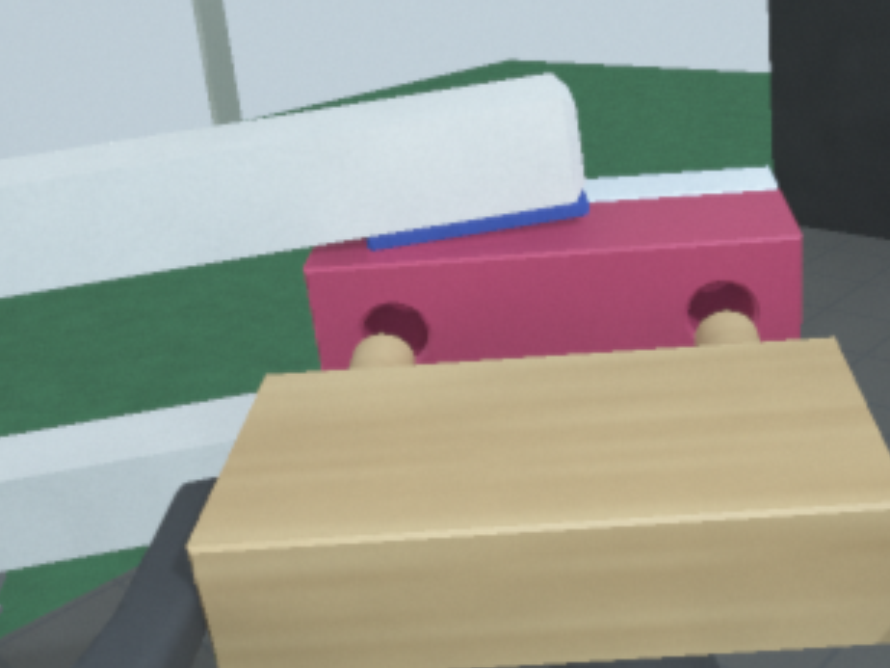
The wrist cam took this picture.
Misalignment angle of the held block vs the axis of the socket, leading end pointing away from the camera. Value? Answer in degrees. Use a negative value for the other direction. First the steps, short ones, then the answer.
If it were straight, the held block would be seen about 30° from end-on
It's seen about 30° from end-on
Its tail end leans 30 - 30 = 0°
Final answer: 0
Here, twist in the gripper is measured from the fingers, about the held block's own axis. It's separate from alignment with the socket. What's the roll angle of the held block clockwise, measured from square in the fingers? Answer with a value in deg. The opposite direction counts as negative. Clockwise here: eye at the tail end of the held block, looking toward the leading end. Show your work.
Across its leading end, its midline runs from (354, 361) to (755, 334)
Square in the fingers, that would run from (353, 348) to (754, 347)
So it's rolled about 4° anticlockwise
Final answer: -4
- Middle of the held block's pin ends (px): (554, 347)
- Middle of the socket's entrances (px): (557, 325)
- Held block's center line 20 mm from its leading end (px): (554, 450)
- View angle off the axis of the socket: 29°
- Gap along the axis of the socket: 5.5 mm
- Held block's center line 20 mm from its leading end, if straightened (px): (554, 450)
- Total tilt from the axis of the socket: 0°
